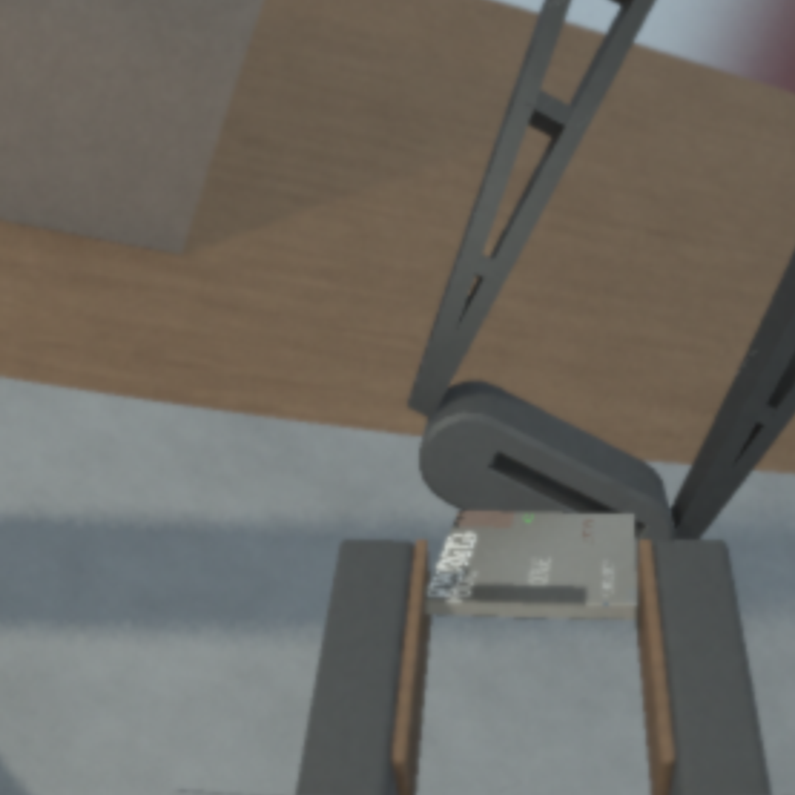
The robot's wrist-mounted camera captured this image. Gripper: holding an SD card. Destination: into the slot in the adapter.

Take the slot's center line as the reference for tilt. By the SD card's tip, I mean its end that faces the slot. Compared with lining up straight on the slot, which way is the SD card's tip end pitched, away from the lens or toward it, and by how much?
Away from the lens, 5°
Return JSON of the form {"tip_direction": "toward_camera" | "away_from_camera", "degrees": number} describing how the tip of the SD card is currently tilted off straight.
{"tip_direction": "away_from_camera", "degrees": 5}
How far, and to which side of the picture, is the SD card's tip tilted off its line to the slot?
3° to the right
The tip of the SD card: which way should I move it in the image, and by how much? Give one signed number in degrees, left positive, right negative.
3°
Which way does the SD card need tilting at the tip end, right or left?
Left
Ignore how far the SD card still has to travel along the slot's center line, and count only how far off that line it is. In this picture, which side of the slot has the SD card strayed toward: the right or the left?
It has strayed toward the left.
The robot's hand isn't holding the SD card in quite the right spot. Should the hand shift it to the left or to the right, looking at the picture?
It should shift it to the right.
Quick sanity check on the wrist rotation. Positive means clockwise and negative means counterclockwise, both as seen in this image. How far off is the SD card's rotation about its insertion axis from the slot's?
-29°
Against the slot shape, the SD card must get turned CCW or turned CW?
CW
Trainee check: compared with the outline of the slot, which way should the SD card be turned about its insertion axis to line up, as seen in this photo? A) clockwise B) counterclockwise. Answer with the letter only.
A
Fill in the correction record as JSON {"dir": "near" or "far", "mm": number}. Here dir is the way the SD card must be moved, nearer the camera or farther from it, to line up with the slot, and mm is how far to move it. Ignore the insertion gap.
{"dir": "far", "mm": 1.9}
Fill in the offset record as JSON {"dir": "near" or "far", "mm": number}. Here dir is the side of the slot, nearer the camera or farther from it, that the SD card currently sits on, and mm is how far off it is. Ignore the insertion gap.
{"dir": "near", "mm": 1.9}
